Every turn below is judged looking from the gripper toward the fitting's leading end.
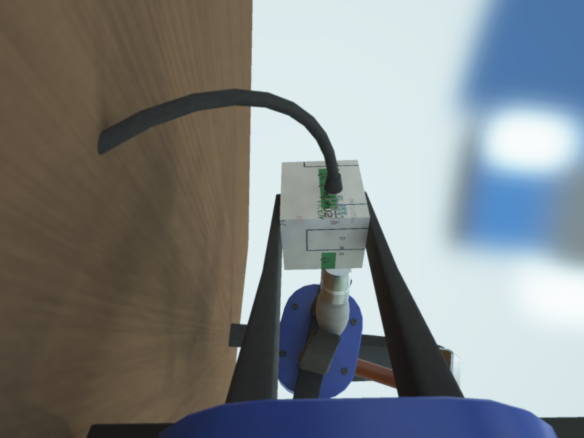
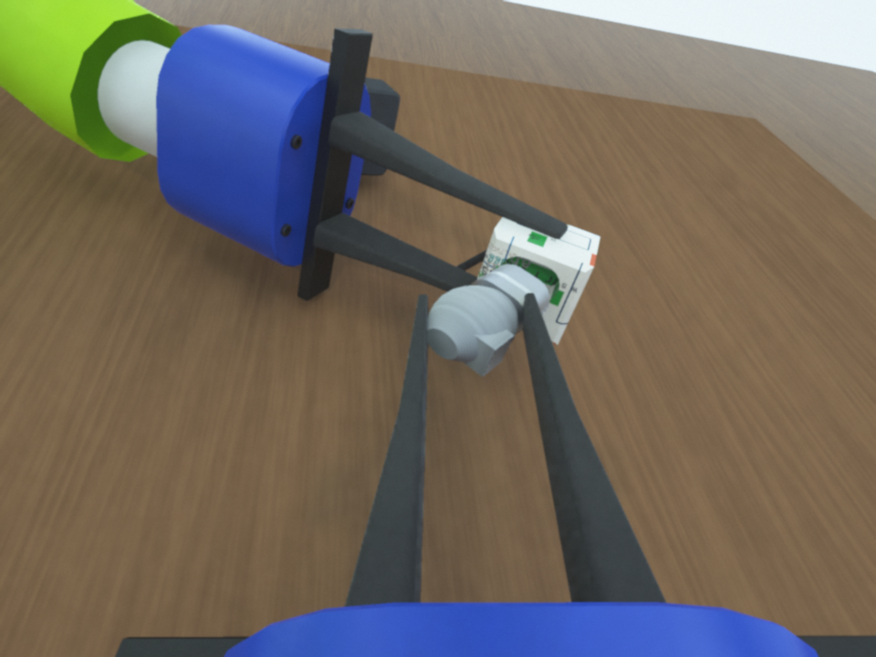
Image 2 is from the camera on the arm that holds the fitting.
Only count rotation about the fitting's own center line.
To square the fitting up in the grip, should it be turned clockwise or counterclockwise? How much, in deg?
counterclockwise, 21.2°
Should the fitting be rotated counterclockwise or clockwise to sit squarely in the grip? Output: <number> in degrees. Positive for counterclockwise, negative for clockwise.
21.2
